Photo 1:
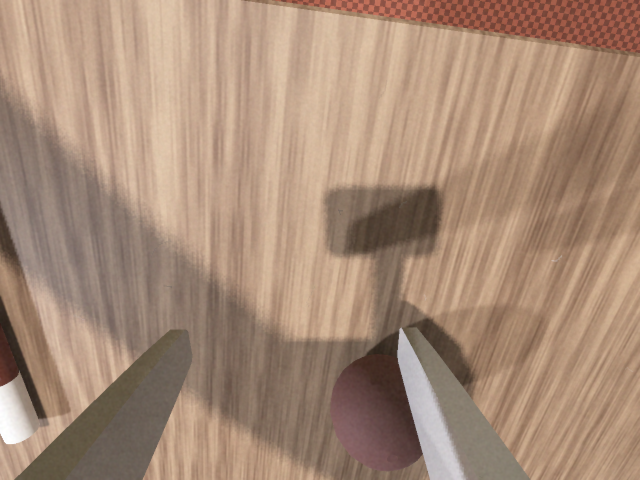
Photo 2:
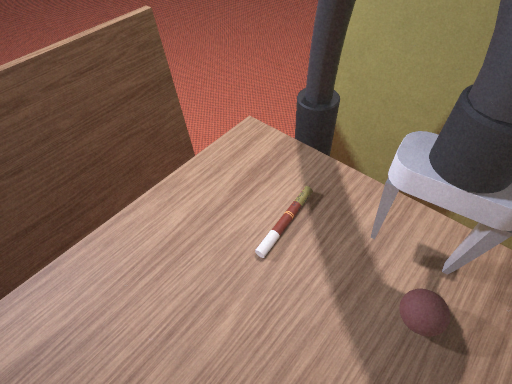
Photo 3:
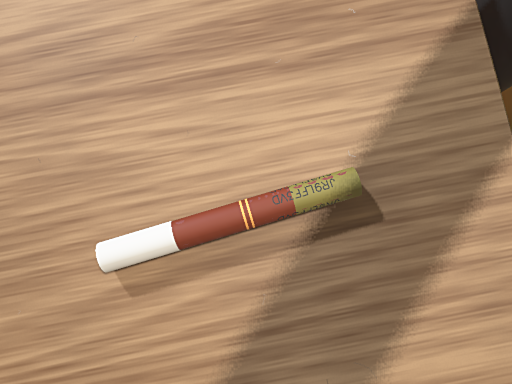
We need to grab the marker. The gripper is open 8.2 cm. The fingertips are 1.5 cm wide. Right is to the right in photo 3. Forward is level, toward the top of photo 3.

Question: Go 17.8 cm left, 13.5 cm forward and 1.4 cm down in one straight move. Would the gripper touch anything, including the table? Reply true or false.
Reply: false
